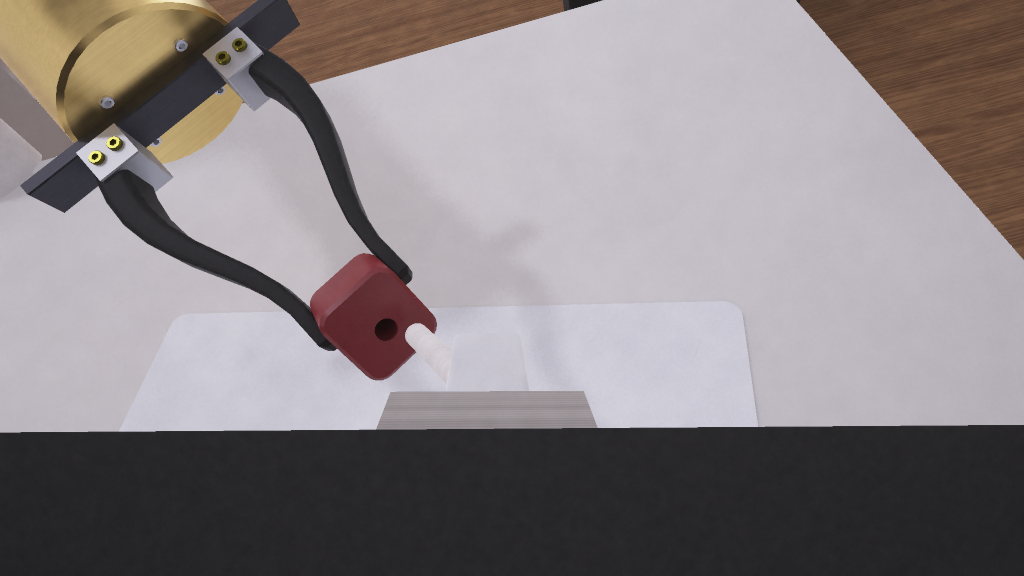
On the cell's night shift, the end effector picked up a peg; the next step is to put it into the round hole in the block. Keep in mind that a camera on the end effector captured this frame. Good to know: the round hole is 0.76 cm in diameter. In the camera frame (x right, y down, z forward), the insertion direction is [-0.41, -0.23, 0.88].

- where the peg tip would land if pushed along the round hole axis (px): x=405, y=323
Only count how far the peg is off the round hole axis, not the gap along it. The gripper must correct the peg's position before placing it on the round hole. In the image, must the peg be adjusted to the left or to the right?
To the left
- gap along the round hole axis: 12.7 mm
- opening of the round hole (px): x=386, y=329
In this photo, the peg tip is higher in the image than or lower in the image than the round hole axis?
higher
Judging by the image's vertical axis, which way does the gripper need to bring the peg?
Down
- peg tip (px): x=416, y=334
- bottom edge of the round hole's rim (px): x=387, y=340
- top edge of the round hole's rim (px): x=385, y=318
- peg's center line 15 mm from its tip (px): x=431, y=349
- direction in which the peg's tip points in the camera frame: [-0.42, -0.21, 0.88]
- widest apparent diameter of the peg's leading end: 24 px
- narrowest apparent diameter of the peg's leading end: 21 px
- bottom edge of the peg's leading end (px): x=417, y=345
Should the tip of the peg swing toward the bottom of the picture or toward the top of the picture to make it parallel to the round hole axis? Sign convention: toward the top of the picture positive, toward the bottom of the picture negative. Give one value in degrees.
1
